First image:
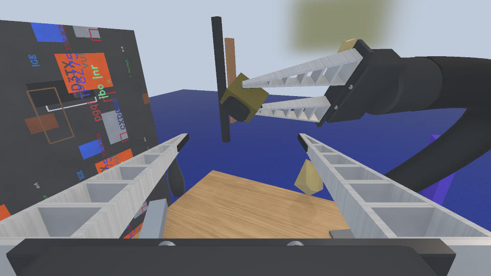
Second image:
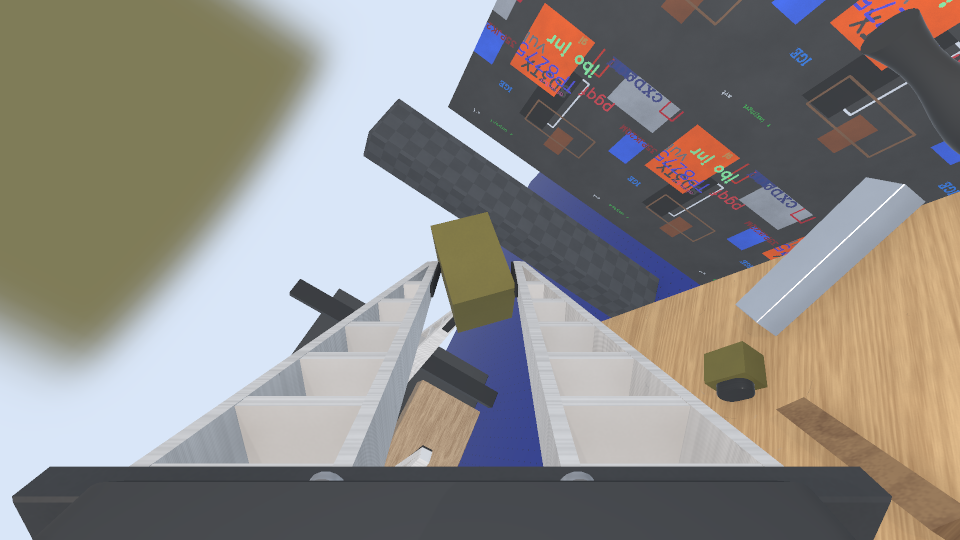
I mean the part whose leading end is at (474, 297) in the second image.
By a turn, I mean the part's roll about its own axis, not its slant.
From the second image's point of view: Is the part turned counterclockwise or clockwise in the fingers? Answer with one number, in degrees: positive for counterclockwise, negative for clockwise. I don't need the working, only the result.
17
